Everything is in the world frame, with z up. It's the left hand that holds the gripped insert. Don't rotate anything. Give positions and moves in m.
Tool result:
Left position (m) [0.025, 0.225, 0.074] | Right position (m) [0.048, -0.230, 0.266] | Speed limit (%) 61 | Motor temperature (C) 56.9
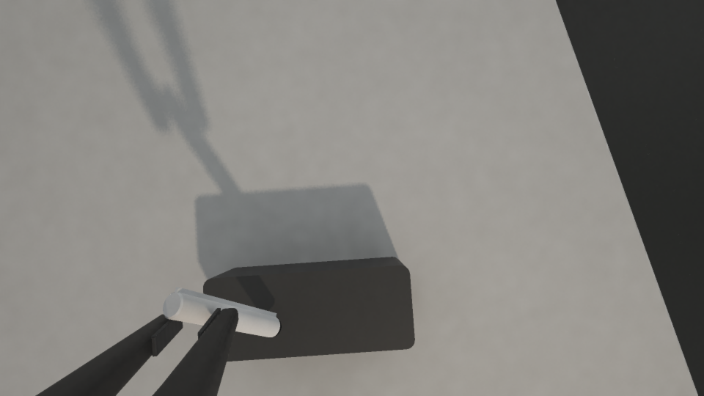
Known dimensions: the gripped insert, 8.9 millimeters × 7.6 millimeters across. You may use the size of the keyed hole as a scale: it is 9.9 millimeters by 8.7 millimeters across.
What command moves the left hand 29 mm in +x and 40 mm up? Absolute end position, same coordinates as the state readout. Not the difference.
[0.054, 0.225, 0.114]
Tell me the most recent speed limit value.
61%
